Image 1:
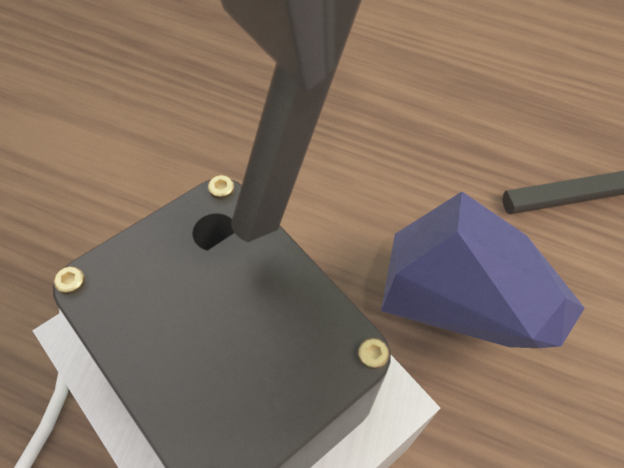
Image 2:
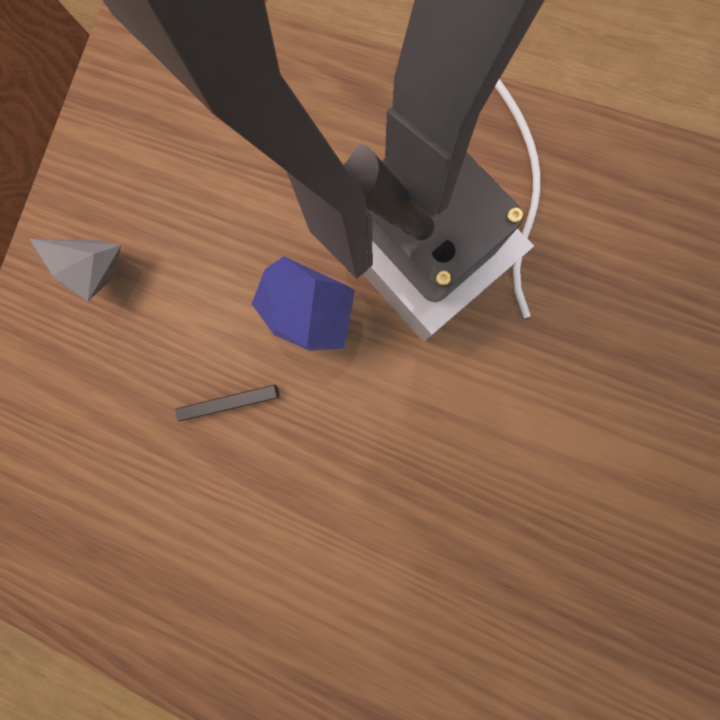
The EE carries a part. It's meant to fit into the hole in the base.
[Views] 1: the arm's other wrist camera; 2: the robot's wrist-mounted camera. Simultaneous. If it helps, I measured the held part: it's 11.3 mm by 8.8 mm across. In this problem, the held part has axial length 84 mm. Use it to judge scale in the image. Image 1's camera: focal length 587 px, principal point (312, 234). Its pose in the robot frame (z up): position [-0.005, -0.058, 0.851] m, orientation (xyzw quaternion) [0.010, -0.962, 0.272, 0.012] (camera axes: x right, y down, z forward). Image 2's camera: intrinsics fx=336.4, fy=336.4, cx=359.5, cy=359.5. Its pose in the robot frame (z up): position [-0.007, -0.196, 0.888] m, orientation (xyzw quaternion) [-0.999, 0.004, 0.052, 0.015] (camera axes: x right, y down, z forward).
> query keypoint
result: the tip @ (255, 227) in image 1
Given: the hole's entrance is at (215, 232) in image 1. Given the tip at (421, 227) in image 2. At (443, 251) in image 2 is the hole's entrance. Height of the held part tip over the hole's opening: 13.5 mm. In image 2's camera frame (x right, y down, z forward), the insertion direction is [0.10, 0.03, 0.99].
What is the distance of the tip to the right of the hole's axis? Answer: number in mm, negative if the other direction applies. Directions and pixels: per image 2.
-12.9
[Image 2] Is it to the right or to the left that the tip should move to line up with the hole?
Right
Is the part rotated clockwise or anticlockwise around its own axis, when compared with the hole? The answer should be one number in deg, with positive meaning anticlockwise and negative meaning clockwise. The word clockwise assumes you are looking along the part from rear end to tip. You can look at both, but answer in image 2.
0
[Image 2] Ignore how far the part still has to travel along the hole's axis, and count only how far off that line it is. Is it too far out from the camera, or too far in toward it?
Too far out from the camera, 3.0 mm.
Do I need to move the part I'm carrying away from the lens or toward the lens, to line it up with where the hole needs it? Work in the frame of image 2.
I need to move it toward the lens.
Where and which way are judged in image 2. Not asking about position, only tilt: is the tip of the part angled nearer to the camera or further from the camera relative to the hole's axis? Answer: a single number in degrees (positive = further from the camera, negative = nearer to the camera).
18
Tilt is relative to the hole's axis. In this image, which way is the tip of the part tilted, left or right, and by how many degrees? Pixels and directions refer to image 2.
Right, 10 degrees
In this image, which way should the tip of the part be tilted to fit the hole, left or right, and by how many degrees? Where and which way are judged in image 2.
Left, 10 degrees
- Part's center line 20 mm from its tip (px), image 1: (275, 162)
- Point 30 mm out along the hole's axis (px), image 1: (199, 159)
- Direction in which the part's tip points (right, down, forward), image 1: [-0.29, 0.68, 0.67]
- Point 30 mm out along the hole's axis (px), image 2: (454, 224)
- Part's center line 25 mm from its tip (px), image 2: (410, 217)
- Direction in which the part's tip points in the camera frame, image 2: [0.35, -0.21, 0.91]
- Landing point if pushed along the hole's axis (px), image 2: (419, 238)
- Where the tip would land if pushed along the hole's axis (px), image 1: (257, 255)
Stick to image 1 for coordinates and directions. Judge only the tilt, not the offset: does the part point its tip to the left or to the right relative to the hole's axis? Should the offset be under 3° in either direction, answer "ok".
Left
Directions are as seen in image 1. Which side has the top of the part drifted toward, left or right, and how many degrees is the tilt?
Right, 18°
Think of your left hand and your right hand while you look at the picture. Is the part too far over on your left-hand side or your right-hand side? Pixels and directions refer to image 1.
It's too far over on the right-hand side.
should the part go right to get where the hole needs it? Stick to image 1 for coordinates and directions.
no
